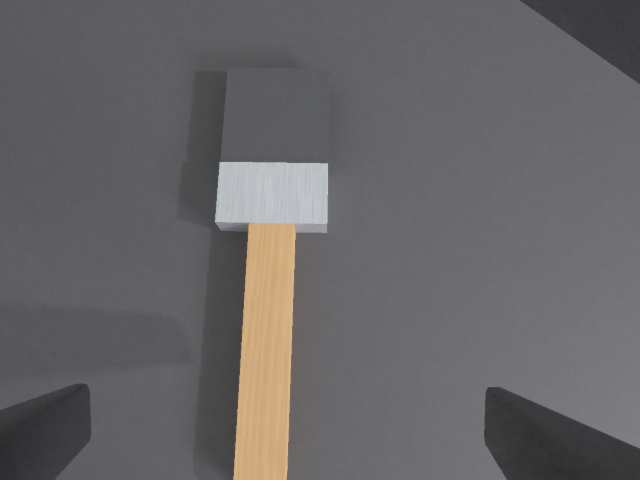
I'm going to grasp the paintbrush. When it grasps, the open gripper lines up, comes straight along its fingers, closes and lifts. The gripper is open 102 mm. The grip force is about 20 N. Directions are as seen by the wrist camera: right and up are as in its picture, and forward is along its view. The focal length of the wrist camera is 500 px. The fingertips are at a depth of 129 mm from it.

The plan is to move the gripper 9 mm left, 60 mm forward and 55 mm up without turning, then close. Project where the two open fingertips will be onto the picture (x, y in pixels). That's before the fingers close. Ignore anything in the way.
(138, 213) and (408, 214)

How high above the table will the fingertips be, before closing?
24 mm

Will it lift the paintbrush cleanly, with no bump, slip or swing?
No

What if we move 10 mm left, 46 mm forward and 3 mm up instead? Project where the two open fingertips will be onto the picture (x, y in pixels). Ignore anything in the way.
(123, 359) and (413, 361)

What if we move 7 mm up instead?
(90, 383) and (484, 386)
